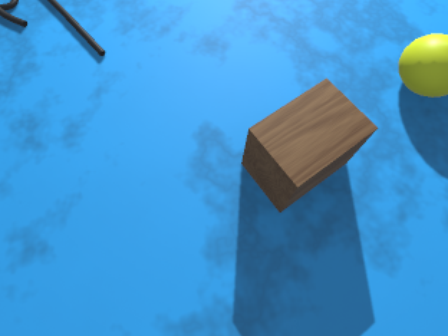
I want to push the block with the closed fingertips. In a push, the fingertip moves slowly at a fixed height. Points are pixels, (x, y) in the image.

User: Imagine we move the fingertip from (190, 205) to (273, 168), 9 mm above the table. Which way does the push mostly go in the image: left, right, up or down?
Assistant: right

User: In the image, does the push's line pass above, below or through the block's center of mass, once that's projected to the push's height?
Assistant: Through it

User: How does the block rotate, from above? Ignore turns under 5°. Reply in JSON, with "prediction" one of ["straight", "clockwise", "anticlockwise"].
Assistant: {"prediction": "straight"}
